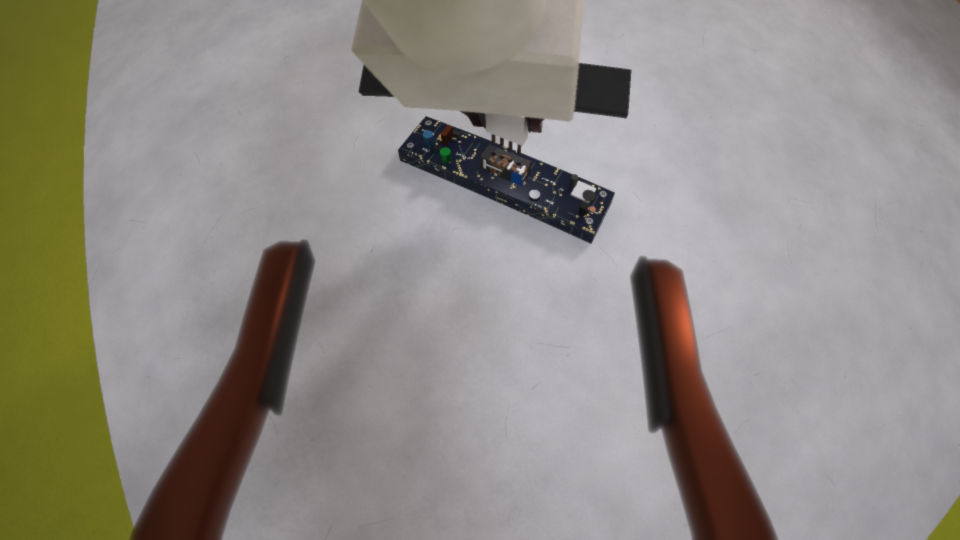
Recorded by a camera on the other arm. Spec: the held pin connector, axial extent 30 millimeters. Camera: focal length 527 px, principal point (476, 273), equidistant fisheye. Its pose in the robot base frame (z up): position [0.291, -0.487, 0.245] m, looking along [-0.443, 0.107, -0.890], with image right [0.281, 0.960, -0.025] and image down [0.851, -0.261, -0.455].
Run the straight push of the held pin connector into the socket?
Yes. It's lined up and straight, so slide it straight in.

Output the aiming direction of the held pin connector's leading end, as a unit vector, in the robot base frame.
[0.00, 0.00, -1.00]

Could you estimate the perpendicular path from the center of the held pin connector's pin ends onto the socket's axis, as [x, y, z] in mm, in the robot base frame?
[0.0, 0.0, 0.0]

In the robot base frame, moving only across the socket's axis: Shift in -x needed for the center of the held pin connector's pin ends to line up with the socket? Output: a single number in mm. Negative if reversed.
0.0

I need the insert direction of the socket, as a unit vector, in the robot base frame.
[0.00, 0.00, -1.00]

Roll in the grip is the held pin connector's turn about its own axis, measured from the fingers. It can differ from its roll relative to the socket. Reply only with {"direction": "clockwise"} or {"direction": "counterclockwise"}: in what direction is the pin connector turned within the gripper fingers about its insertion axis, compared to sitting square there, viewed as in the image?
{"direction": "clockwise"}

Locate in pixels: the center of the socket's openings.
(505, 158)

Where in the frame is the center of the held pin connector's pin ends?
(506, 147)

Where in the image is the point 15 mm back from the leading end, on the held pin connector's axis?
(506, 128)

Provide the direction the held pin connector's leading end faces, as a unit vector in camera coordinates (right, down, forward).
[0.02, 0.45, 0.89]

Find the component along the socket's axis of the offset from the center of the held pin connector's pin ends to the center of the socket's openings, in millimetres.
10.0 mm

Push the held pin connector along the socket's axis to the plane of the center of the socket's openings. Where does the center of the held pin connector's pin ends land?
(505, 158)
